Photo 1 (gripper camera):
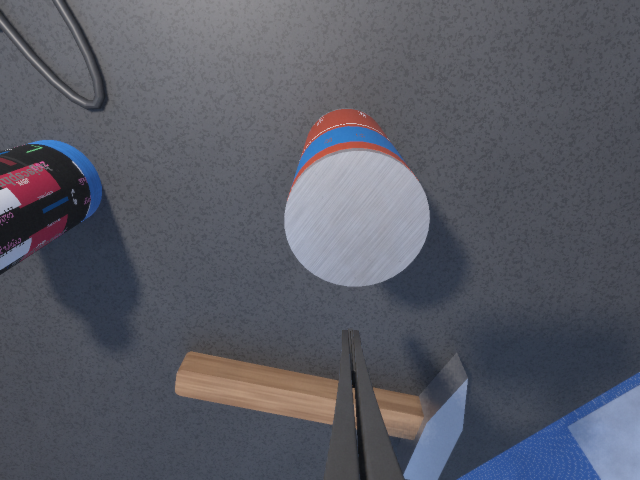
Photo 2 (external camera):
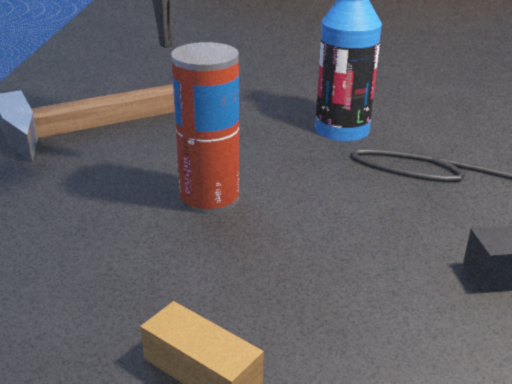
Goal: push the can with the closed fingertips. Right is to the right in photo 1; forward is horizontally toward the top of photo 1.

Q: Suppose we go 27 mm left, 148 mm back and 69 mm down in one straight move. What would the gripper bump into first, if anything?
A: Nothing
